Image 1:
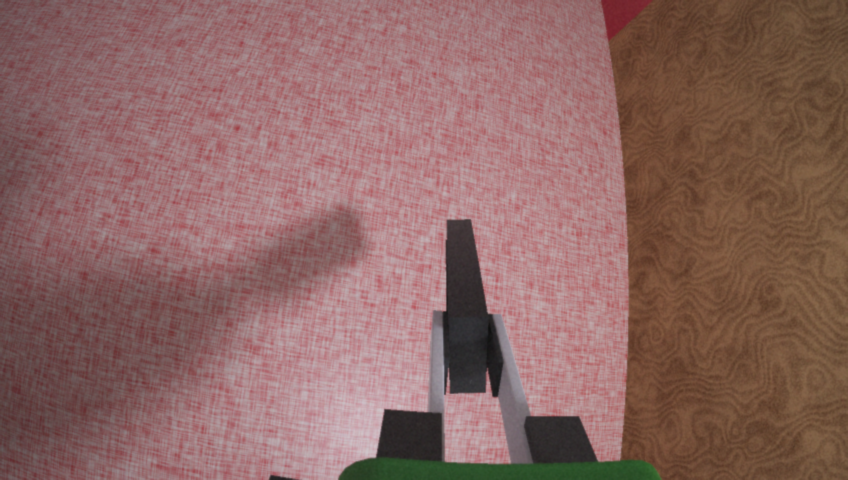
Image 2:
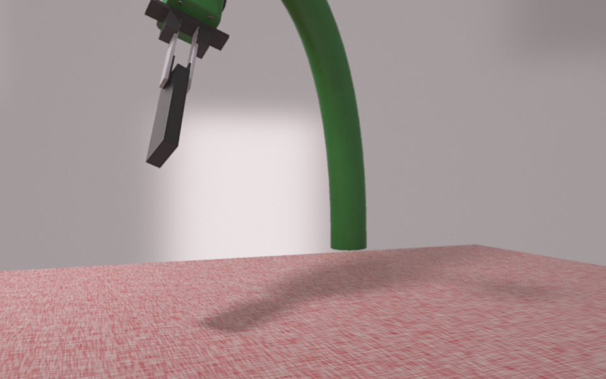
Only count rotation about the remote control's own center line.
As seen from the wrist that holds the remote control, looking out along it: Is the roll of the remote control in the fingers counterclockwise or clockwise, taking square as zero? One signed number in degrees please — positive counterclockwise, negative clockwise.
6

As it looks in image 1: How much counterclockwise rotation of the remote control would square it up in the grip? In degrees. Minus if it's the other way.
-6

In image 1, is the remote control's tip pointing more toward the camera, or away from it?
away
